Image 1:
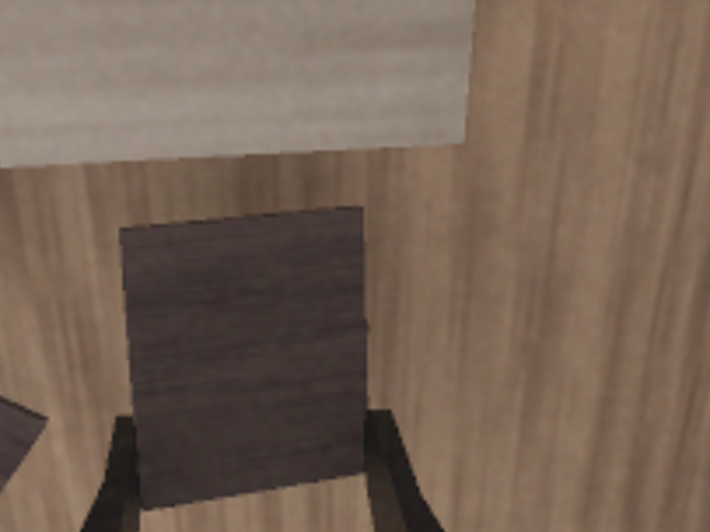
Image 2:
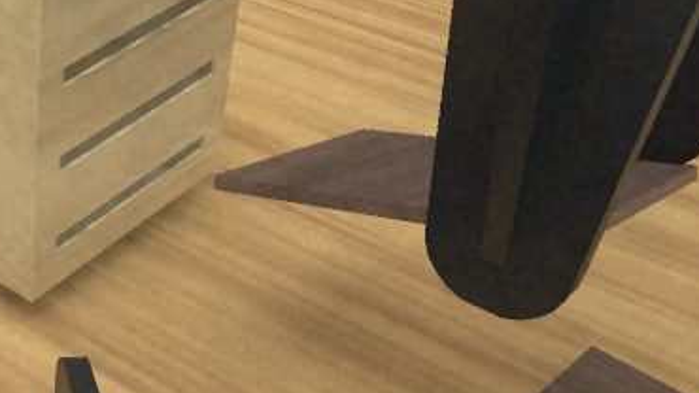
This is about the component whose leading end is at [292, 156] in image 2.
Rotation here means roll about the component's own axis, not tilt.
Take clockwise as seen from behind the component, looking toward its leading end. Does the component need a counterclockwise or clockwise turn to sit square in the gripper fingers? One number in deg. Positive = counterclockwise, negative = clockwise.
15
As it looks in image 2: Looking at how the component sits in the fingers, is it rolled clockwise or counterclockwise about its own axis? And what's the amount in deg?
15° clockwise
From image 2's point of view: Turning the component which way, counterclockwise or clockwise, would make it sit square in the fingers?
counterclockwise
